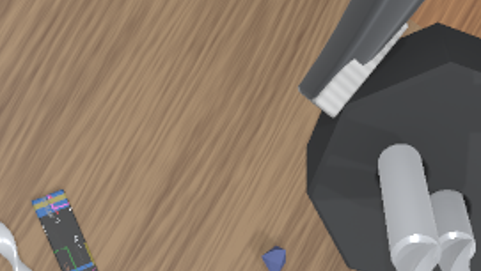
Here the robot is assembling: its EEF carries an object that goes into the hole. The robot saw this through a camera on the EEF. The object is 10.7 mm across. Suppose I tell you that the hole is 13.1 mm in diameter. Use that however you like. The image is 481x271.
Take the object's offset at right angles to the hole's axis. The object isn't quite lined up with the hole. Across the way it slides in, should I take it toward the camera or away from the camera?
away
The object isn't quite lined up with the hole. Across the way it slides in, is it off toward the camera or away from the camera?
toward
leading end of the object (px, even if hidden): [399, 160]
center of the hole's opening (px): [402, 175]
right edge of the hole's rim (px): [428, 171]
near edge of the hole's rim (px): [398, 153]
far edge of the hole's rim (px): [406, 196]
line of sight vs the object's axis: 32 degrees
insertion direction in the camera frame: [-0.02, -0.60, 0.80]
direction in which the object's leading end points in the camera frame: [-0.03, -0.61, 0.79]
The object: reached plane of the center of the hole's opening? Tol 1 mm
no
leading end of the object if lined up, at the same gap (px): [403, 181]
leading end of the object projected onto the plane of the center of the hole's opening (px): [398, 154]
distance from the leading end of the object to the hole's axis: 6.4 mm
